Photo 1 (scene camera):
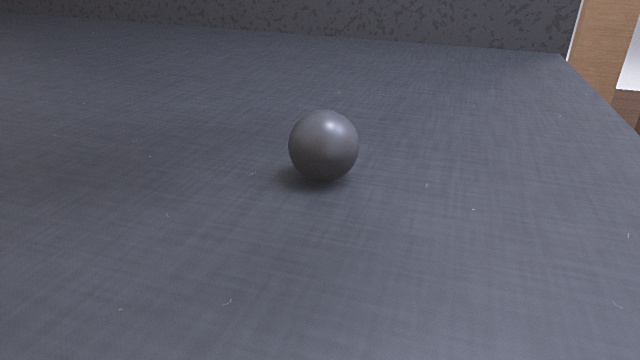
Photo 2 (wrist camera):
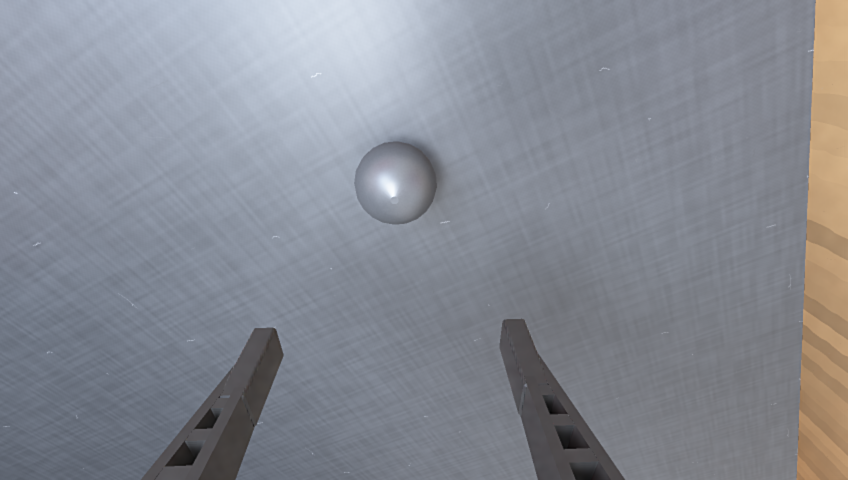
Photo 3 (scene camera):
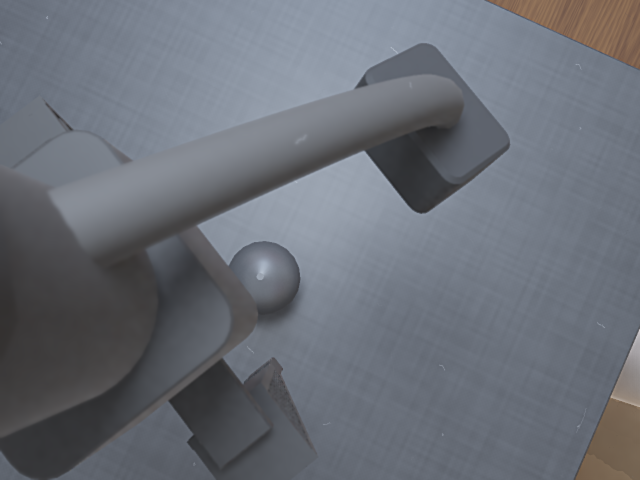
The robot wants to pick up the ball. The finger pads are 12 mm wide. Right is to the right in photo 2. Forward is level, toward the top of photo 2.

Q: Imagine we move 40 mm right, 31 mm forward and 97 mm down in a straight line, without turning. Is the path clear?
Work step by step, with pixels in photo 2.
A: Path of the gripper's tip: [391, 337] to [468, 167]
Height above the table: 119 mm to 22 mm
After 85 mm, a finger hits the ball at [378, 198].
Answer: No
